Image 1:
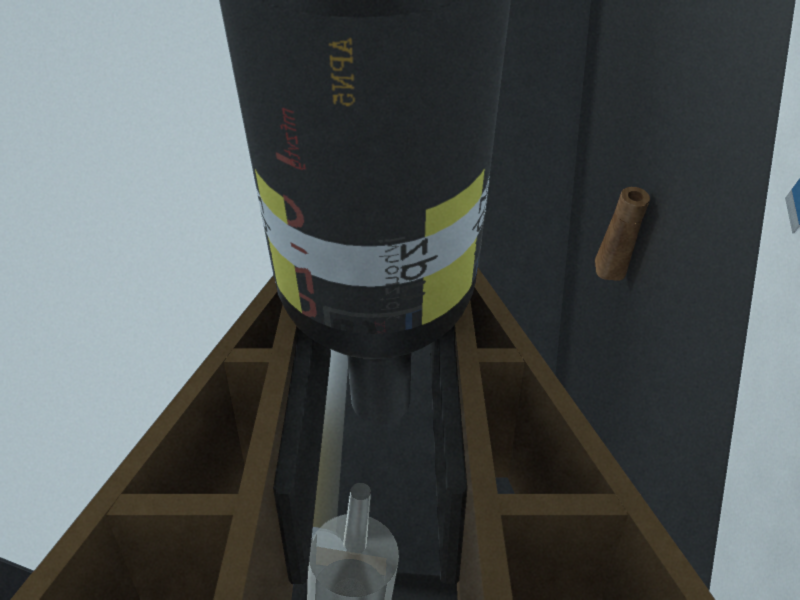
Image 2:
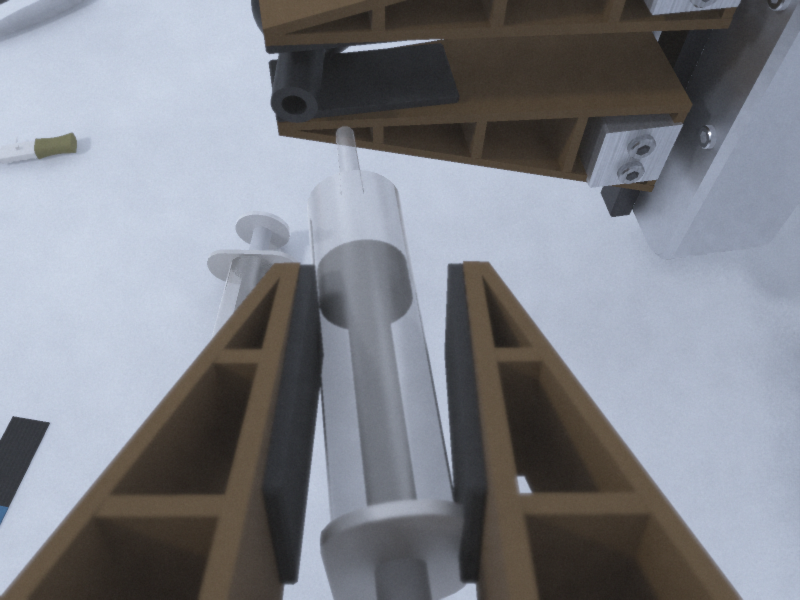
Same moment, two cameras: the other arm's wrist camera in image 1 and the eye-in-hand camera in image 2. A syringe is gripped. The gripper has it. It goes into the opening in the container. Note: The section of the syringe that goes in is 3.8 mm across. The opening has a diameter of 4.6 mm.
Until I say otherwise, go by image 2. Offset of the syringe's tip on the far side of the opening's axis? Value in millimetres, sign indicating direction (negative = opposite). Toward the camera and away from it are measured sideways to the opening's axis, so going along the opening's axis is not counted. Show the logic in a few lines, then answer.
Image 2: tip at (344,133), opening at (294,105)
Image 1: tip at (360,491), opening at (380,398)
Let g be the gap along the axis, d the offset away from image 2's camera, and s the offset to the right in image 2
s ≈ 9.4 mm
In image 2 it looks 3.0 mm out along the axis: 0.69 g + 0.72 d - 0.03 s = 3.0
In image 1 it looks -3.5 mm across the axis (right is positive): 0.99 d + 0.11 s = -3.5
Solving: g = 9.5 mm, d = -4.6 mm
So: -4.6

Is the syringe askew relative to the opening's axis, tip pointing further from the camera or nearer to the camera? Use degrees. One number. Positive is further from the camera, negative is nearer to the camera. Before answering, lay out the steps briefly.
If it were straight, the syringe would be seen about 45° from end-on
It's seen about 39° from end-on
Its back end leans 45 - 39 = 6° nearer to the camera, so its tip points further from the camera
So: 6

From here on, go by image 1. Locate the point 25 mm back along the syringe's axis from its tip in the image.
(351,576)

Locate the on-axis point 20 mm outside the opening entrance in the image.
(383,462)

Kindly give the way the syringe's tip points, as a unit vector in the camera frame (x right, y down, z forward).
[0.10, -0.74, -0.66]

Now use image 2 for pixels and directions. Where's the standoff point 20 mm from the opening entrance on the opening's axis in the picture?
(281,188)

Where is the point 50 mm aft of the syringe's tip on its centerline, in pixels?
(376,378)

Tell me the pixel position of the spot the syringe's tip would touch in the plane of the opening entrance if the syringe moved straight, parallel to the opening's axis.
(348,94)

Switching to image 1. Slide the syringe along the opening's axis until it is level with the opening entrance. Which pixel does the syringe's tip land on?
(357,460)

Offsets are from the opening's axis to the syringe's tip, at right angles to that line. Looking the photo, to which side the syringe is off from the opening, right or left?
Left

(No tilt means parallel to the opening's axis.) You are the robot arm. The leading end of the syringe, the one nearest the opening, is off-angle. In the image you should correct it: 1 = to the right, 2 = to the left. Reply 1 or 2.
2

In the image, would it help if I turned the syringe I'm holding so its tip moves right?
No
